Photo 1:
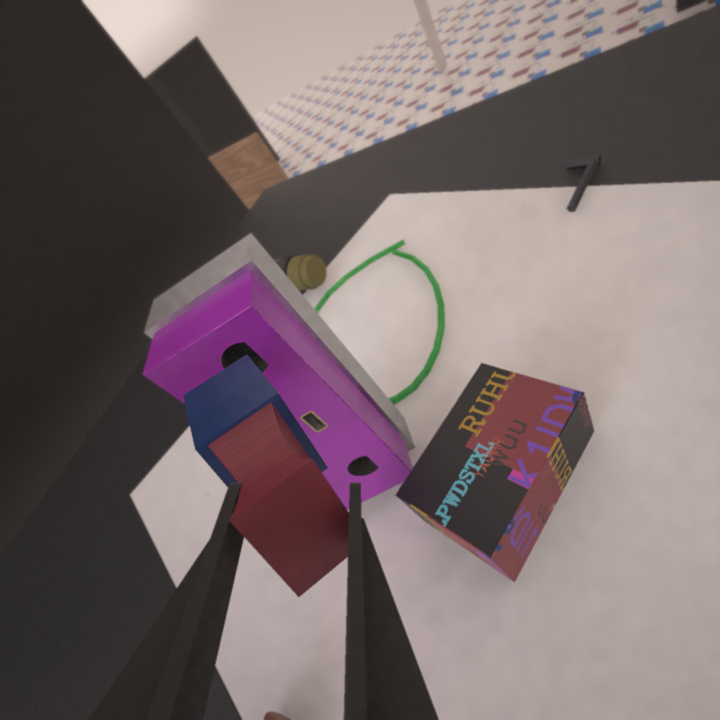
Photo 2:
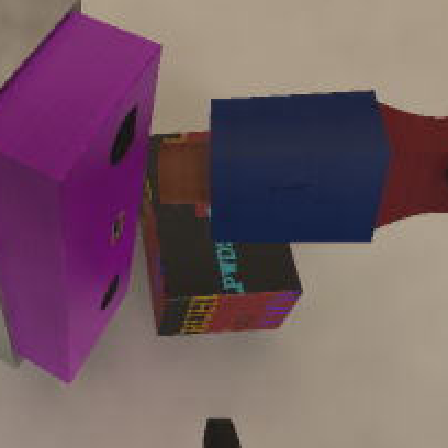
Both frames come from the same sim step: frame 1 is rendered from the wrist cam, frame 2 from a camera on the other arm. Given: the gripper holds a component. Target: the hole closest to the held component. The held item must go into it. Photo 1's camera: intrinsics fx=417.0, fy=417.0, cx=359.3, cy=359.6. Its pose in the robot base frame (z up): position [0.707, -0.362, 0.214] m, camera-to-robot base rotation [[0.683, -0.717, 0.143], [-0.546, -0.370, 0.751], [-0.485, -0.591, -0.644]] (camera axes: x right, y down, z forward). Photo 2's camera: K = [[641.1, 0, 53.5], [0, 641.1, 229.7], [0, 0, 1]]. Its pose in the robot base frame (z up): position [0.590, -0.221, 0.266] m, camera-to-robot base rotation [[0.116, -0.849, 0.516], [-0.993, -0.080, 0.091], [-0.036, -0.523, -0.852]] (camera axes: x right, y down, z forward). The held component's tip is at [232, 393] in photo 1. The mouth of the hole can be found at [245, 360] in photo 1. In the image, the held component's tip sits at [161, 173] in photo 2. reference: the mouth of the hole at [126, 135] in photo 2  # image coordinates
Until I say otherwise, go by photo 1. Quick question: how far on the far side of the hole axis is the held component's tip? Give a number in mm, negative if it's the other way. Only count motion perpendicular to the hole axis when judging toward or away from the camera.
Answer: 4.3
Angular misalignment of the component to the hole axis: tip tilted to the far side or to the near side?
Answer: far side
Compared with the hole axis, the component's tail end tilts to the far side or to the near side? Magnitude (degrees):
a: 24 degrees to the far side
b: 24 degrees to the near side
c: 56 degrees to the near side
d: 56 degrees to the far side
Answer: b
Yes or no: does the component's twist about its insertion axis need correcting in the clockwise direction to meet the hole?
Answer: No
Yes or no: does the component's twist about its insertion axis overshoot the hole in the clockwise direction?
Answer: Yes
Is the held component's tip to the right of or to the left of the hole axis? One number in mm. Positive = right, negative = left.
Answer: -4.3
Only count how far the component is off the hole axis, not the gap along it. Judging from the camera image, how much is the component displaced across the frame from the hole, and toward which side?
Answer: 4.3 mm toward the left
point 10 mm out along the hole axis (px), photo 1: [245, 378]
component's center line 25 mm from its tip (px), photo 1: [247, 421]
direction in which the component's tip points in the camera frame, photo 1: [-0.44, -0.27, 0.86]
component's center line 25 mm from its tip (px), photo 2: [265, 170]
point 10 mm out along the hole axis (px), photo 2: [160, 150]
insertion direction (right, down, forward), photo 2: [-0.85, -0.43, 0.30]
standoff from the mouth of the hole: 13.3 mm
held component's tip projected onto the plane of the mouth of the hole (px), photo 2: [114, 152]
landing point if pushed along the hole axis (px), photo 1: [233, 369]
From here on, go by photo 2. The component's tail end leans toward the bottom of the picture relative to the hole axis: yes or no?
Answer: no
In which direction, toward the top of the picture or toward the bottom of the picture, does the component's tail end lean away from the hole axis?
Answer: up
